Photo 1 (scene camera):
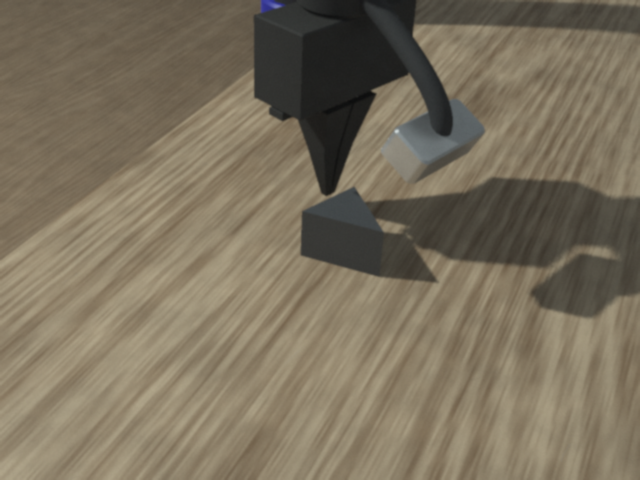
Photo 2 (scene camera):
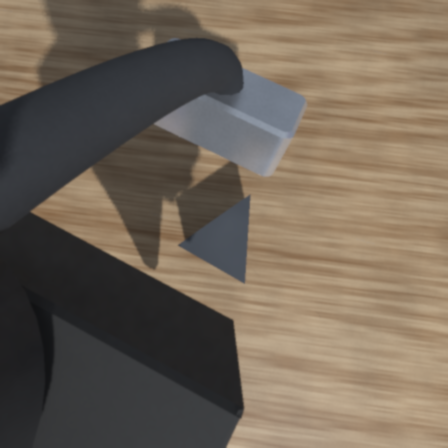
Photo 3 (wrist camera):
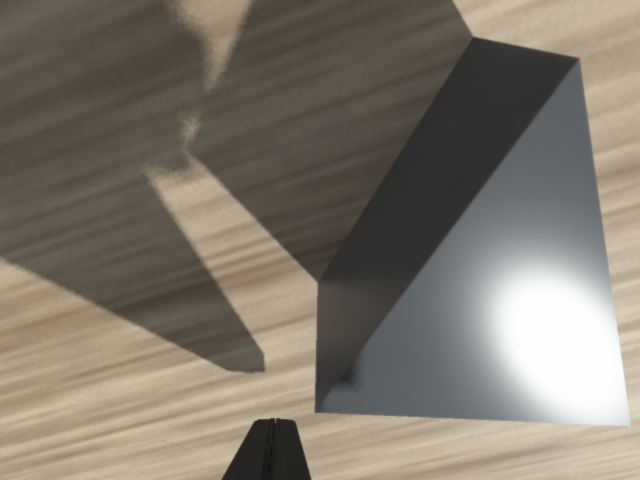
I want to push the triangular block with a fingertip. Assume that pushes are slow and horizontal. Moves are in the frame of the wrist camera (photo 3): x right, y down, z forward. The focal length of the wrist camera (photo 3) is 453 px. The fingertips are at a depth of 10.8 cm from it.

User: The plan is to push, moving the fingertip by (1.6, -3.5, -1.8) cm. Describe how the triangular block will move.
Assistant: It slides, and turns clockwise by about 10° (seen from above).
